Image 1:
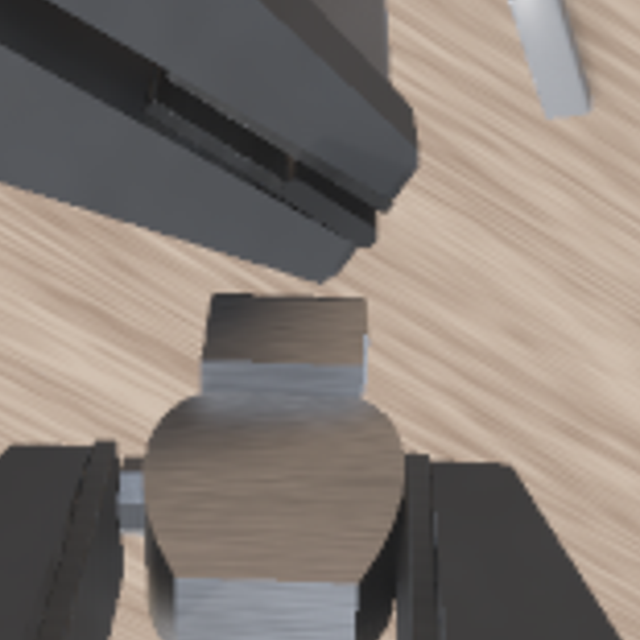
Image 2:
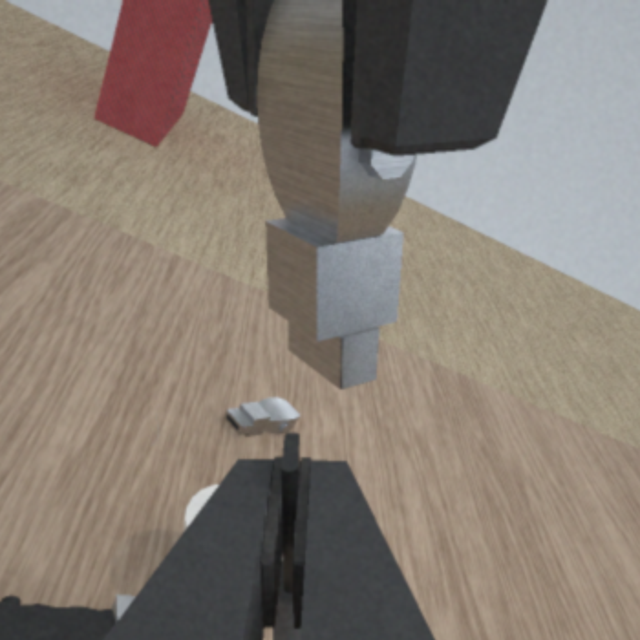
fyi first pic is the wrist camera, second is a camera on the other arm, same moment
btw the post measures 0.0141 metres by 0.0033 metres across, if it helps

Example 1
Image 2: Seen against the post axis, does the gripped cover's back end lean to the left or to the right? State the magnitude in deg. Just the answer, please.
0°

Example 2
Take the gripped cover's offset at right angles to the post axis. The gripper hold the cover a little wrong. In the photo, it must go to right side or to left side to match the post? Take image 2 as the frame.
Left side

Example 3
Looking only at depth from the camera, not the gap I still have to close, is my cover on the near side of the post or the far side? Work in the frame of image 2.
It's on the near side.

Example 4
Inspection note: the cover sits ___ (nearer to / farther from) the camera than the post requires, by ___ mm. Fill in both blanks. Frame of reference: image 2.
Nearer to, 1 mm

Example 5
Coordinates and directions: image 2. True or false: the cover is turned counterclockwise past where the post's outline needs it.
True

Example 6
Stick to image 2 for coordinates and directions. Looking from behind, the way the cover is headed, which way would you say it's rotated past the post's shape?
Counterclockwise.
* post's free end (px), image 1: (330, 214)
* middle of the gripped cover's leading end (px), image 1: (288, 324)
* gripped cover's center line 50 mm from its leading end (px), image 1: (269, 569)
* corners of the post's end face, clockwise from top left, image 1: (292, 175), (382, 233), (367, 252), (278, 195)
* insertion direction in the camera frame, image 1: [0.03, -0.52, 0.85]
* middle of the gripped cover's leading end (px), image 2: (330, 365)
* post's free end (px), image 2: (290, 450)
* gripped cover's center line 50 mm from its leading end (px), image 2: (336, 46)
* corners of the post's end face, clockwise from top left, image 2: (284, 432), (300, 432), (297, 471), (280, 470)
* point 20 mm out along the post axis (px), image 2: (289, 360)
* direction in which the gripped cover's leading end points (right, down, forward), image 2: [-0.01, 0.83, 0.55]
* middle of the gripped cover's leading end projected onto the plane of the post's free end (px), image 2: (328, 453)
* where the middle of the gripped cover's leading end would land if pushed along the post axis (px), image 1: (294, 256)

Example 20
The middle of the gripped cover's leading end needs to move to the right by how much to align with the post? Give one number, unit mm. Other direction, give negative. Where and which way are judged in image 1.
4

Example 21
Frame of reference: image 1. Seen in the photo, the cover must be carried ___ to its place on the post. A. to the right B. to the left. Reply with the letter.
A
